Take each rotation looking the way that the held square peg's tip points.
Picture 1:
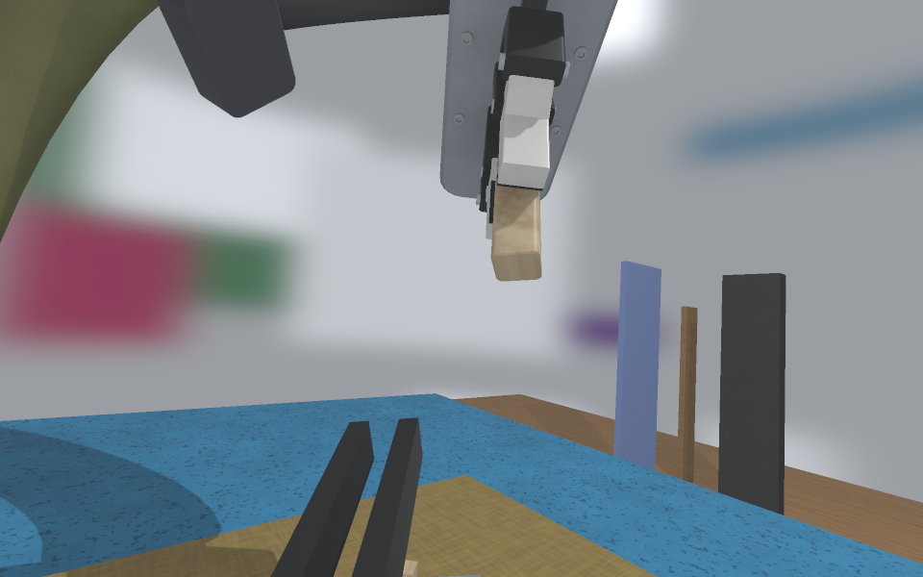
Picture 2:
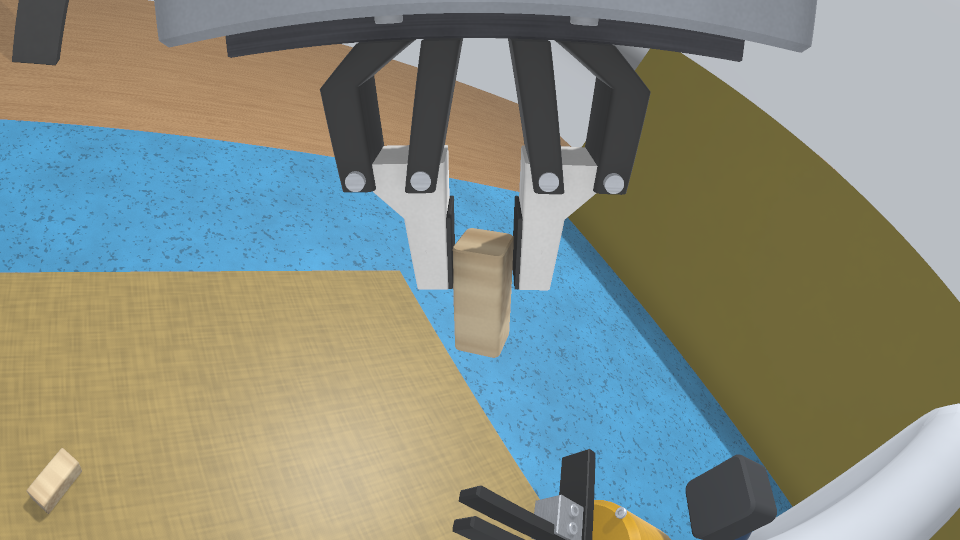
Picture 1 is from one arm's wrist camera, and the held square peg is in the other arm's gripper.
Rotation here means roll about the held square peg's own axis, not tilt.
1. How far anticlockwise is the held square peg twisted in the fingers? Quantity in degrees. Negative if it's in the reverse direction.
-18
